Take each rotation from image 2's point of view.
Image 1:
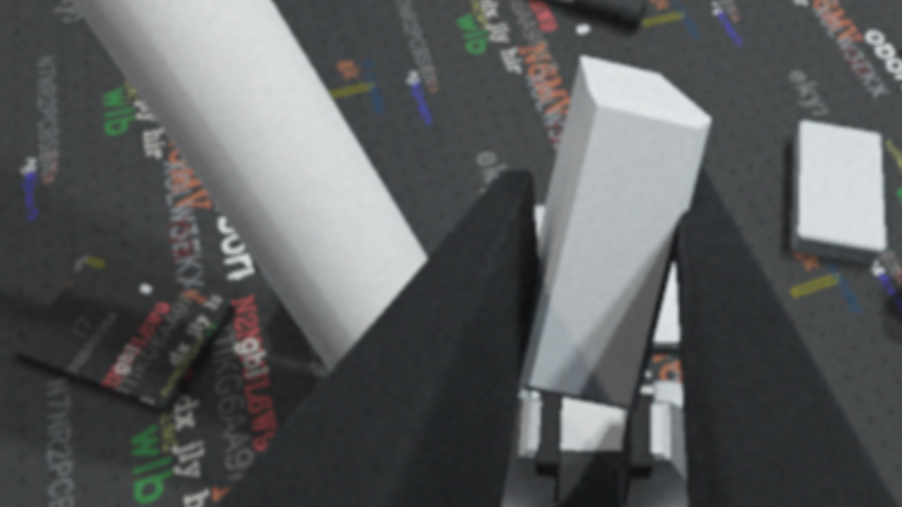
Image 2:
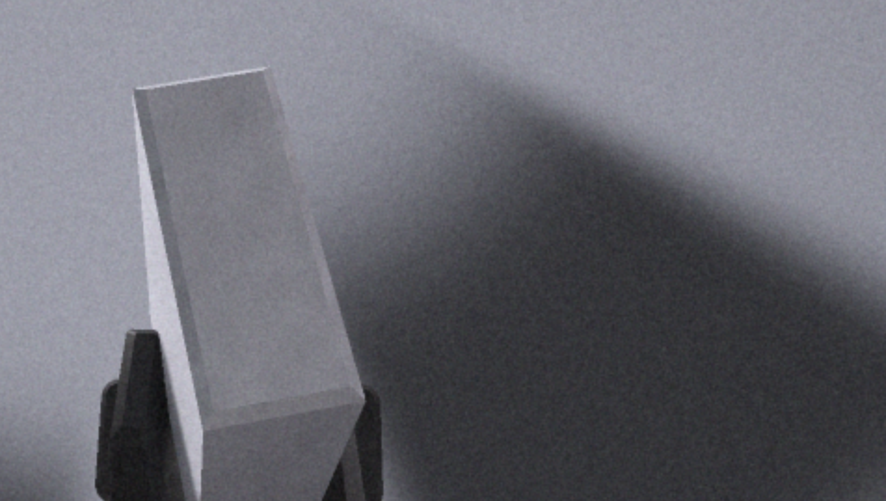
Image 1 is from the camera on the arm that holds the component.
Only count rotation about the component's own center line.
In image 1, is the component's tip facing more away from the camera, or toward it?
away
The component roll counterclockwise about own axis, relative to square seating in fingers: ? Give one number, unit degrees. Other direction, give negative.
15
